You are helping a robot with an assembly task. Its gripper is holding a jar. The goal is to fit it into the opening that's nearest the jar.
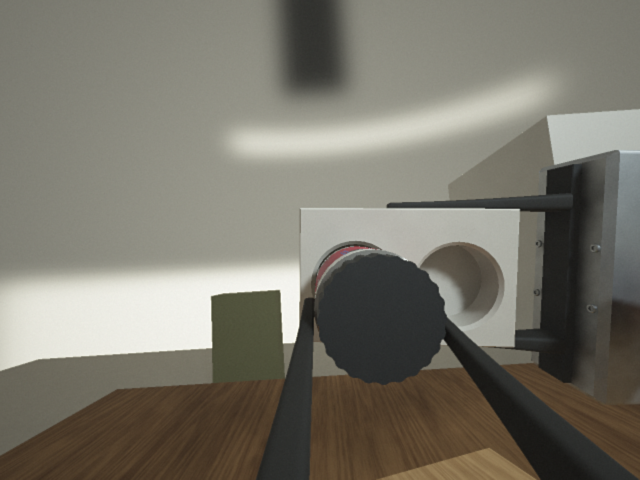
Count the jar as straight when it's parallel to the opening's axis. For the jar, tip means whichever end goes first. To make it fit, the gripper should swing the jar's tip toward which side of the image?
Right

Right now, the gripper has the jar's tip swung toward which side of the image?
Left

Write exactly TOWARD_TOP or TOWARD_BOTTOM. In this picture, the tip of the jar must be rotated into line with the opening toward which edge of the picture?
TOWARD_TOP

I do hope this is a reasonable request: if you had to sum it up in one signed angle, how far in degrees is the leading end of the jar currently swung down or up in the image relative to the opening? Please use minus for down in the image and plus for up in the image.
-3°

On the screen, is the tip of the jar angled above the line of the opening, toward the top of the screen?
No
